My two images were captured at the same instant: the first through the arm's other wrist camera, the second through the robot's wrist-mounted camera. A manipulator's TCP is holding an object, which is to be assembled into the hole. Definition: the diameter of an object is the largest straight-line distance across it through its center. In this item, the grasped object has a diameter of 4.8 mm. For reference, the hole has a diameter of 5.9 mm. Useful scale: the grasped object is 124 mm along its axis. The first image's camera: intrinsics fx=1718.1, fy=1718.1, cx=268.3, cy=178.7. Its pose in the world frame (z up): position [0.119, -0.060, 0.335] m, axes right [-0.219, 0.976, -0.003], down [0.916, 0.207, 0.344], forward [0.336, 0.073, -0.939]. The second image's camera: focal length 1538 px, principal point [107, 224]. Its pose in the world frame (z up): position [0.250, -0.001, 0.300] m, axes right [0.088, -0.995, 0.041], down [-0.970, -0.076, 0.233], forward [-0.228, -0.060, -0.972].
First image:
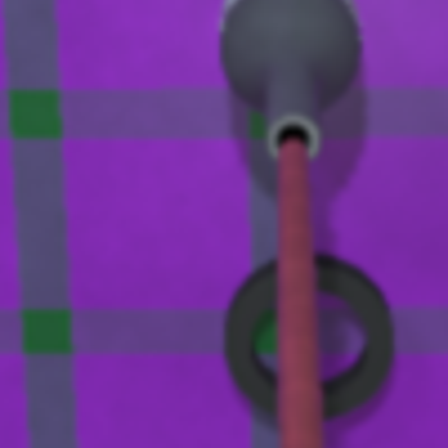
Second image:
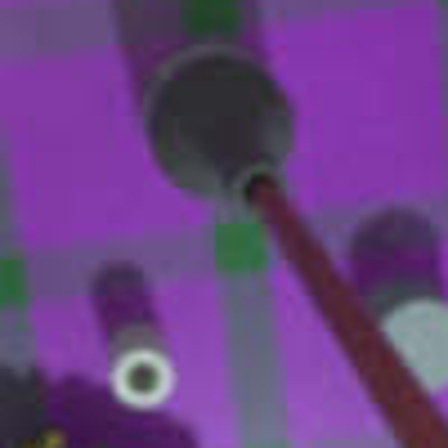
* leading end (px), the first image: [293, 155]
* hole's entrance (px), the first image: [293, 140]
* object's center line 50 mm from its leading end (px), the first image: [297, 285]
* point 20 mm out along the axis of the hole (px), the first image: [294, 184]
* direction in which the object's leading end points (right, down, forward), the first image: [0.00, -0.34, 0.94]
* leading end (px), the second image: [267, 197]
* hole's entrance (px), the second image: [261, 191]
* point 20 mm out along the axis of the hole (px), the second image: [282, 222]
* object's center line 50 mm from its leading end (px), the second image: [330, 292]
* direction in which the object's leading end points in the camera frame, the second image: [-0.04, -0.23, 0.97]
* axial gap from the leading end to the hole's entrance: 6.0 mm
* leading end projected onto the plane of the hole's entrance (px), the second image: [262, 189]
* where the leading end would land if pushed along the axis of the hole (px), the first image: [292, 143]
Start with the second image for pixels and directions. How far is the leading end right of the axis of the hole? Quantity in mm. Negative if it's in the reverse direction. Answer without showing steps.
0.0
